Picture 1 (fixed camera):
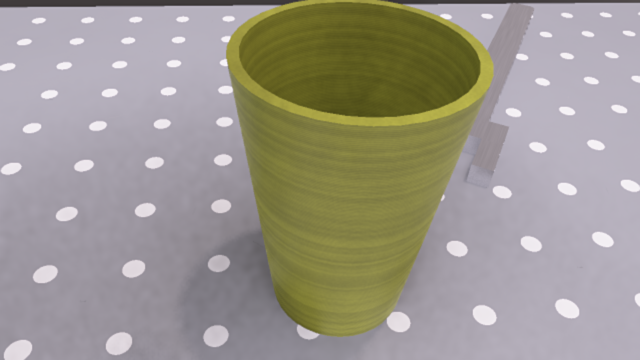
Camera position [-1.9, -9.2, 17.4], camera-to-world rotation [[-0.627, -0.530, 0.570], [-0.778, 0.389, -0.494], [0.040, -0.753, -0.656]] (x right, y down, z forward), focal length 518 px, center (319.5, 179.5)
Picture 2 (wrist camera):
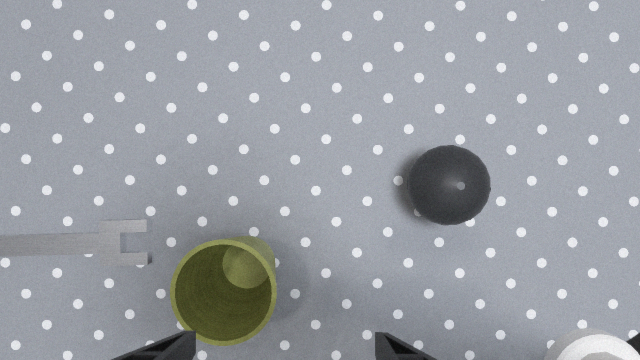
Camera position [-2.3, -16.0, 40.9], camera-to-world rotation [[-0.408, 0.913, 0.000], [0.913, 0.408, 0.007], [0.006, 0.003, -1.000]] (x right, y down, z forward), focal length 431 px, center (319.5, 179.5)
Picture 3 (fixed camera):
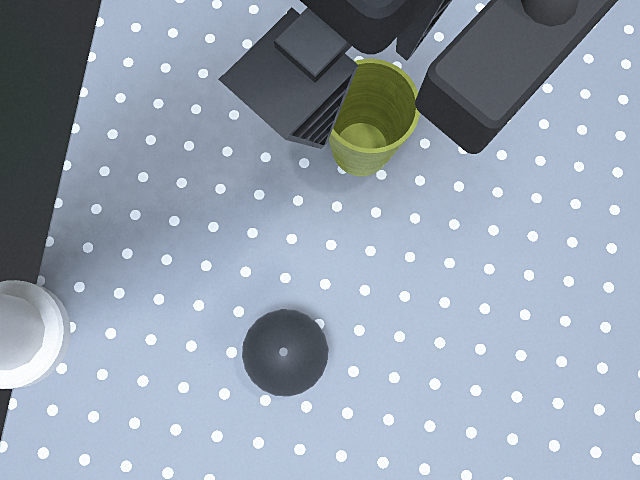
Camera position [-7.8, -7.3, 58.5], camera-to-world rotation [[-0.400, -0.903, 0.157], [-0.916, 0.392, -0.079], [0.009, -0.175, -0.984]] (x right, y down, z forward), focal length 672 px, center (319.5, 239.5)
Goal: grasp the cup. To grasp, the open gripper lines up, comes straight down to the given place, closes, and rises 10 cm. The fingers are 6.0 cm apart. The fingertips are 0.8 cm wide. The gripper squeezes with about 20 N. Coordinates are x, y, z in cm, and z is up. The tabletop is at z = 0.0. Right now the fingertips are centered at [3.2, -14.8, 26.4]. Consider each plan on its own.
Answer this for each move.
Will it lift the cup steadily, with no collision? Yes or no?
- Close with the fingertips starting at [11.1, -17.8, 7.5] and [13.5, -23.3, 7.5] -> No
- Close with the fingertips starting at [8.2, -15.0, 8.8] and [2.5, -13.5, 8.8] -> No
